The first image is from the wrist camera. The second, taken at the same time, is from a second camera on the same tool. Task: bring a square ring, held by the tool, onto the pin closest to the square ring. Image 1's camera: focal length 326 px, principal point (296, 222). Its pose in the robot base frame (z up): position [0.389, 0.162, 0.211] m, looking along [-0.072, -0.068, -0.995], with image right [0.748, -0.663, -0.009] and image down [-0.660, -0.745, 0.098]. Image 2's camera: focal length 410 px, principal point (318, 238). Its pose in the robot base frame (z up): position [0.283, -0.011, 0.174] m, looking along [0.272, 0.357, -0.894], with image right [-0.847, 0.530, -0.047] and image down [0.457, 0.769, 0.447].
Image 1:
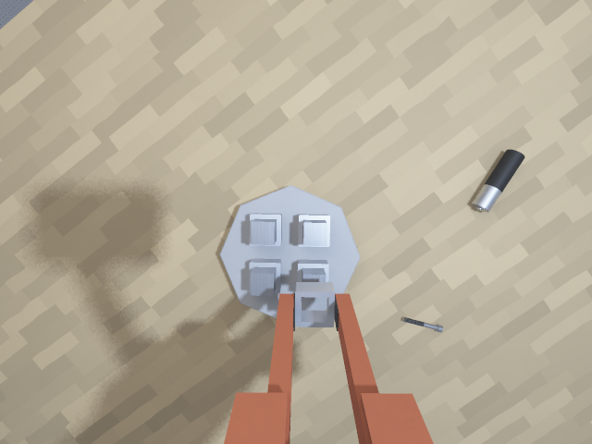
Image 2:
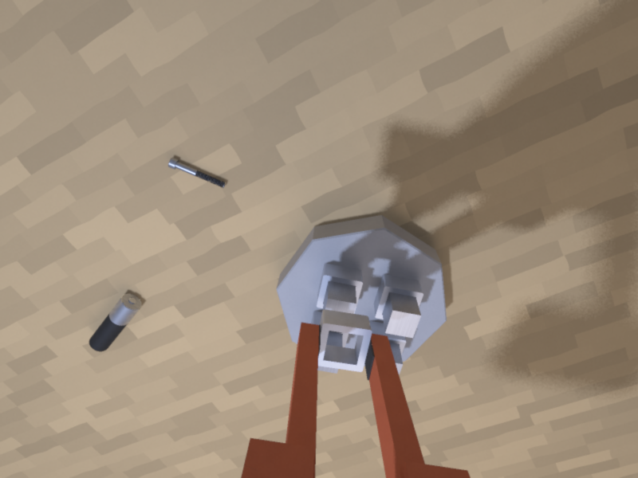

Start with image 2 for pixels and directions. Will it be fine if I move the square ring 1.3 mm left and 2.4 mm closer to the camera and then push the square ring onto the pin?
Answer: Not yet. That move goes the wrong way. Swing the square ring's tail end 2.8° left and 8.2° farther from the camera, pivoting on its leading end. Move the square ring 1.3 mm left and 2.4 mm farther from the camera. Then slide it straight on.

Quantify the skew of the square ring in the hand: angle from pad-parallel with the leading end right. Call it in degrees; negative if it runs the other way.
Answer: -1.0

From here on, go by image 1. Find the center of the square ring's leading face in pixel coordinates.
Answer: (314, 298)

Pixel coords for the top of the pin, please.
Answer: (314, 285)

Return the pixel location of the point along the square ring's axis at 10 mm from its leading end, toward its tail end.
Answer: (314, 306)

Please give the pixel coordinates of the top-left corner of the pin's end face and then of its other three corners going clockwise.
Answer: (302, 274), (325, 274), (325, 297), (302, 296)

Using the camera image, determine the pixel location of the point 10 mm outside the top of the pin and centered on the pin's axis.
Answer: (314, 290)

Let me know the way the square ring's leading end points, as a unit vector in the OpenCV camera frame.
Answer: [0.03, -0.25, 0.97]

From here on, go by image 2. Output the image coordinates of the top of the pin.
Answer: (339, 312)

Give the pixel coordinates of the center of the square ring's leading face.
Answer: (341, 332)

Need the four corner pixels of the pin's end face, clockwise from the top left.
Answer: (327, 298), (356, 303), (350, 326), (322, 321)

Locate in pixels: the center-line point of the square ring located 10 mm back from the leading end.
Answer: (342, 343)

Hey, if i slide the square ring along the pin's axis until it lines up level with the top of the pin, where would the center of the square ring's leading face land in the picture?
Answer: (341, 309)

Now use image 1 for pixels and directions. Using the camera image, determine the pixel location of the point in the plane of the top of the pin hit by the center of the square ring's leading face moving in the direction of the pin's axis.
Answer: (312, 289)

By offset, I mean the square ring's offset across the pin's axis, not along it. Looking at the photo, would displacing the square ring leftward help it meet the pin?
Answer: No

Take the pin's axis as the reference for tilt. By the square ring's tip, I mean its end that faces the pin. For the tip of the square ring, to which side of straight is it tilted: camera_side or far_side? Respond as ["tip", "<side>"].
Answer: ["tip", "camera_side"]
